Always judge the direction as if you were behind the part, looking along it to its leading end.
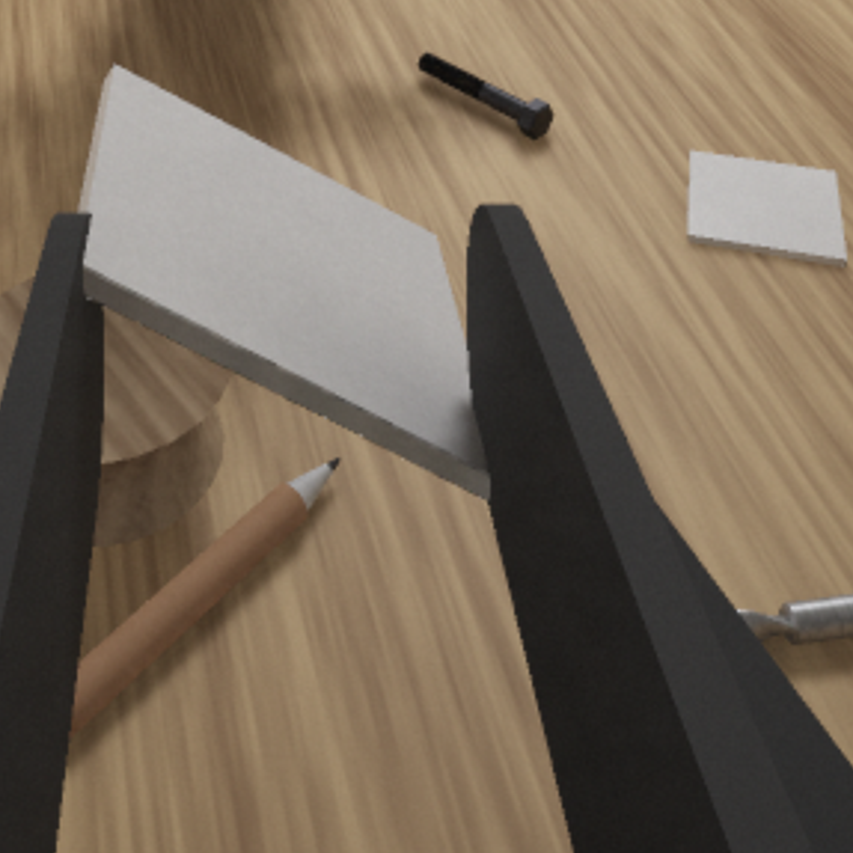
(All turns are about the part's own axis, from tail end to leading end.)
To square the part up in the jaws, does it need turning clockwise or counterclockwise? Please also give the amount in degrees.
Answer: counterclockwise, 31 deg
